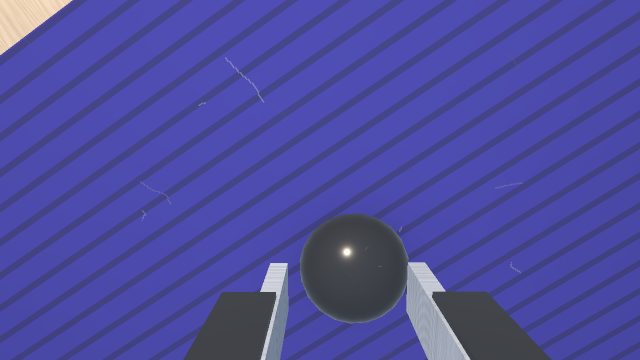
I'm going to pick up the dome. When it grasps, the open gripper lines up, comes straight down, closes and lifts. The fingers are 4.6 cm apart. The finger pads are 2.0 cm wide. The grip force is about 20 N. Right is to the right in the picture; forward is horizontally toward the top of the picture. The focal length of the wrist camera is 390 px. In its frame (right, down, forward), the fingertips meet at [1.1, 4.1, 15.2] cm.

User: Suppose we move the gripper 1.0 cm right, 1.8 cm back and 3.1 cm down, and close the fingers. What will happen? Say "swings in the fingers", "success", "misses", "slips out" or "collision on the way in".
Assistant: collision on the way in
